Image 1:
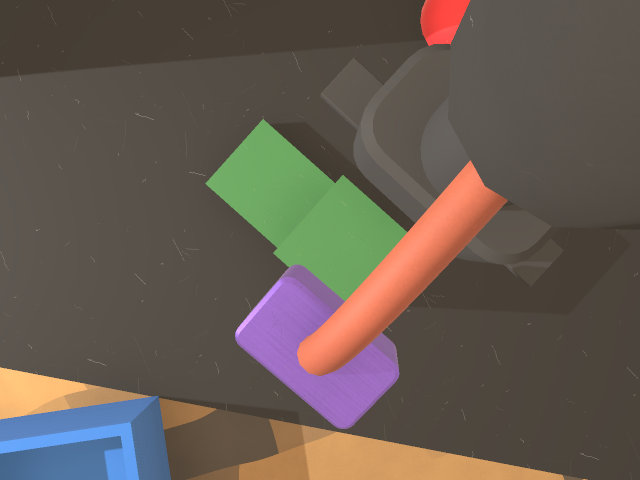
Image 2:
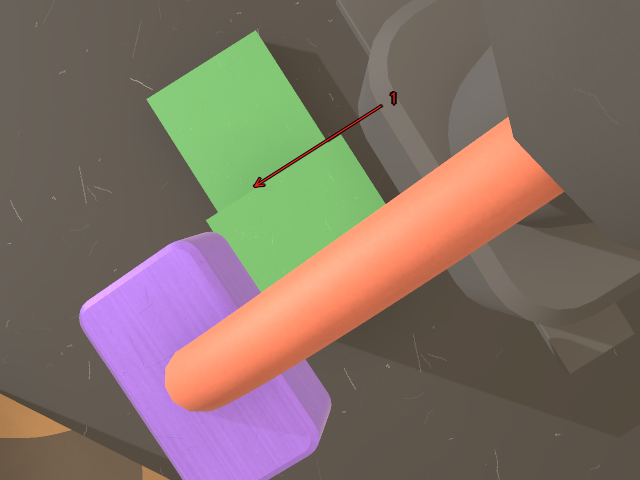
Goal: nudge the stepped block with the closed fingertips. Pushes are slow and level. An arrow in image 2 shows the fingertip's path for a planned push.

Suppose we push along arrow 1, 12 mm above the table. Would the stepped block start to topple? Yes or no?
No

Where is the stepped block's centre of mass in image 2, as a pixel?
[299, 218]
